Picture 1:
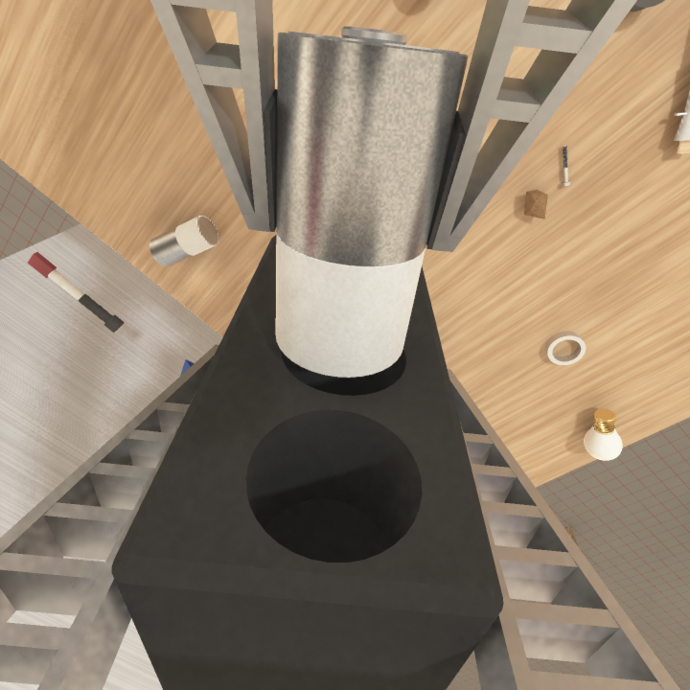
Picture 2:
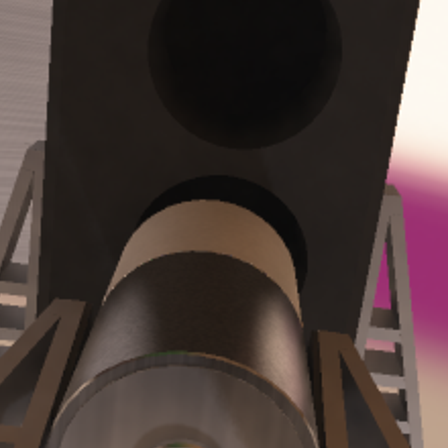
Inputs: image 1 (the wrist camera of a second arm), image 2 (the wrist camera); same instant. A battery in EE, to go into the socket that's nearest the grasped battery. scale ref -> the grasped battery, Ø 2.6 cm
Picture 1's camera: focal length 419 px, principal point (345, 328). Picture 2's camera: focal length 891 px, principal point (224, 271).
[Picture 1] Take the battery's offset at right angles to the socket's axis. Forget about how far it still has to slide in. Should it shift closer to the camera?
No

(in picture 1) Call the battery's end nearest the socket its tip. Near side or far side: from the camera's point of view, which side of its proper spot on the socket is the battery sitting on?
Near side

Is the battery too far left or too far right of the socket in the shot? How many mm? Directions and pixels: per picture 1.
Left, 1.3 mm

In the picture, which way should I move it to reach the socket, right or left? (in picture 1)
right
